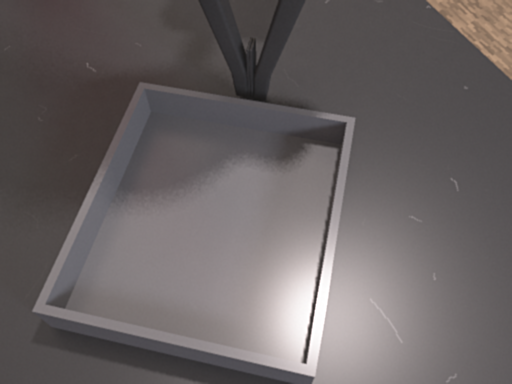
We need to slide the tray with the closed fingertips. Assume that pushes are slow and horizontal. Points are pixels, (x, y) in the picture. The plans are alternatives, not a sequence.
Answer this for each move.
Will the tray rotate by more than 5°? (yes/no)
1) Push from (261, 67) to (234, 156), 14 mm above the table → no
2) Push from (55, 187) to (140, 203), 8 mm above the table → no
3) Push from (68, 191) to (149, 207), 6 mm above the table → no
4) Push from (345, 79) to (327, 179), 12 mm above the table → yes
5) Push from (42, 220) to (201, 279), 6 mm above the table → yes
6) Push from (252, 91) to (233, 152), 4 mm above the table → no
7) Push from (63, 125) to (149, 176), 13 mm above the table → no
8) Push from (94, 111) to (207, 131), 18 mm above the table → yes
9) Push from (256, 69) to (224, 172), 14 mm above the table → no
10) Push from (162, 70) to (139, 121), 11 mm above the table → yes
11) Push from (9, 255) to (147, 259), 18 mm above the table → yes
